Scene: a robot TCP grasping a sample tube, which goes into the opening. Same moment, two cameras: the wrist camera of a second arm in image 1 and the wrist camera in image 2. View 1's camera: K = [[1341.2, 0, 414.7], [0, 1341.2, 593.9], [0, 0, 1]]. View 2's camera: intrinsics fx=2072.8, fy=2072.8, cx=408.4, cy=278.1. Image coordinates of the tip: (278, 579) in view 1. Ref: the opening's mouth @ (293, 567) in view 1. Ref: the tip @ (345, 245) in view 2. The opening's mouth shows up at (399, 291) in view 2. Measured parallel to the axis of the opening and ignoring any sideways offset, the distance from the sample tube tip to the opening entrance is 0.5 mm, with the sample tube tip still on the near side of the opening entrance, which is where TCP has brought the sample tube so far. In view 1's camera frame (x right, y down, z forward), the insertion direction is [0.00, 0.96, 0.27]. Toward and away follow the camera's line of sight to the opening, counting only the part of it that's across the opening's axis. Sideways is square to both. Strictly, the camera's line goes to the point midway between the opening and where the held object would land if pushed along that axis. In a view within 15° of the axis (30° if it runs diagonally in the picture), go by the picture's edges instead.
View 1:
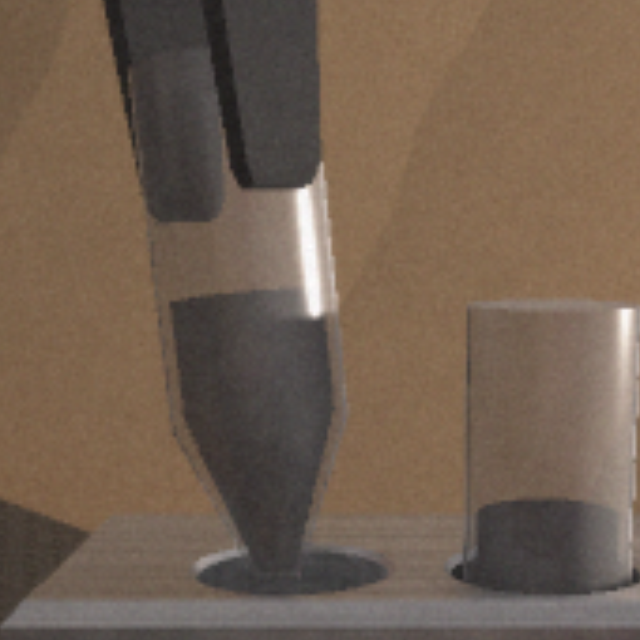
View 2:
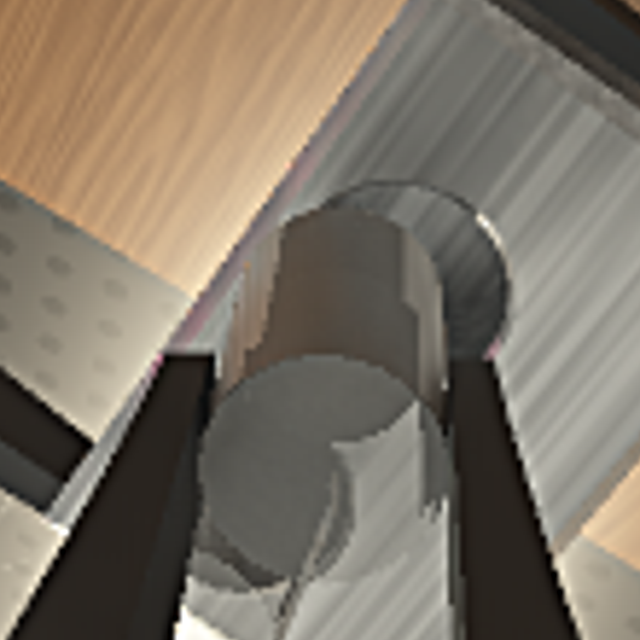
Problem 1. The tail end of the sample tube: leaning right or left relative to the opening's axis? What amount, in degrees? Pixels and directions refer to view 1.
5 degrees left
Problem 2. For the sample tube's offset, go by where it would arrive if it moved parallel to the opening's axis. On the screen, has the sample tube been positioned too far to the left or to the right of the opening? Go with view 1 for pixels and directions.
It has been positioned too far to the left.
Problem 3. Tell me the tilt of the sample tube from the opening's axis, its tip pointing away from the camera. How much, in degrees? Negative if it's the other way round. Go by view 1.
-7
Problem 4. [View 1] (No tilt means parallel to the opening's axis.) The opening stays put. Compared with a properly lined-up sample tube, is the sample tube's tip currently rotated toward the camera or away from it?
The tip is rotated 7° toward the camera.
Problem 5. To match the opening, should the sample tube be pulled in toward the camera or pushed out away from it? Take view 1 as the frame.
Pushed out
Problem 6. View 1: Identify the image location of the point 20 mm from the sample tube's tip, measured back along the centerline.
(254, 368)
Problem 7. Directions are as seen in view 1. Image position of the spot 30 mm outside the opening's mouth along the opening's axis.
(285, 259)
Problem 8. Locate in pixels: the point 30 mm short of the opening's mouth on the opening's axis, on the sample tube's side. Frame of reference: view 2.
(337, 431)
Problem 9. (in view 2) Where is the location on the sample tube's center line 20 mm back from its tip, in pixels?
(337, 326)
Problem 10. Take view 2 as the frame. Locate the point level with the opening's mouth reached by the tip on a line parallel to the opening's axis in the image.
(346, 243)
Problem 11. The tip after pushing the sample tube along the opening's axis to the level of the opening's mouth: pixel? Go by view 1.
(278, 583)
